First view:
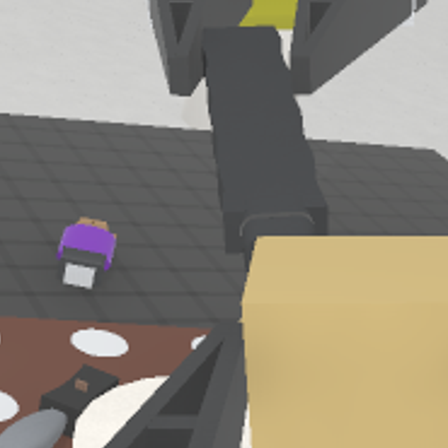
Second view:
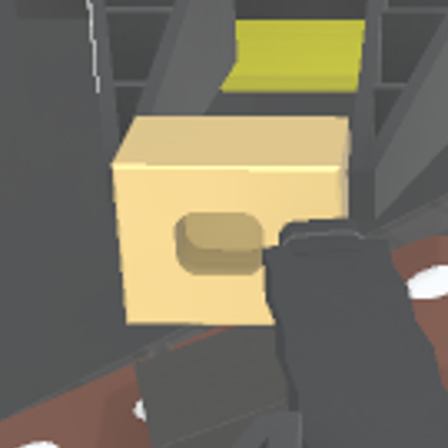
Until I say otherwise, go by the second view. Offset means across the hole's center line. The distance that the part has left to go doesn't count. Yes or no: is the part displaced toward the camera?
Yes
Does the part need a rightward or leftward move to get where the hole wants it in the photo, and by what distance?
Leftward, 10.1 mm
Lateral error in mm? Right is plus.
10.1 mm
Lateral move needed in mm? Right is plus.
-10.1 mm
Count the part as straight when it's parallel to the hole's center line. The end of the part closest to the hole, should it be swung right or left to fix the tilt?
It should be swung right.
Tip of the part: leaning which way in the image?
Left
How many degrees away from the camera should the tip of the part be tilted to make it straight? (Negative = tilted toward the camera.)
-7°
